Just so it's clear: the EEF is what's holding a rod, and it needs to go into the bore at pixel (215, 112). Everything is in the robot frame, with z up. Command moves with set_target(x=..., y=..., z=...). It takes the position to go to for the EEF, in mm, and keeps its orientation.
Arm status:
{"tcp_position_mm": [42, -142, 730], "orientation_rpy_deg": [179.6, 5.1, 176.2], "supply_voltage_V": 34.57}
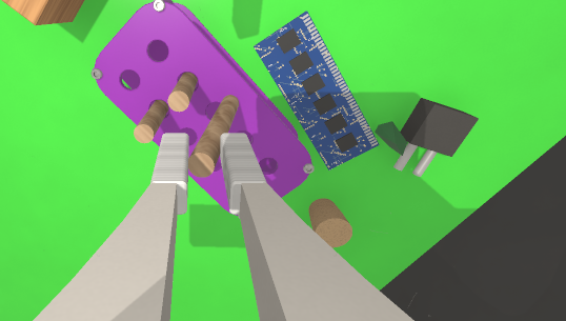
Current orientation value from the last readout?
[179.6, 5.1, 176.2]
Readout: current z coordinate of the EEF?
730
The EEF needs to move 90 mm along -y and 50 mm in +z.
set_target(x=42, y=-232, z=780)
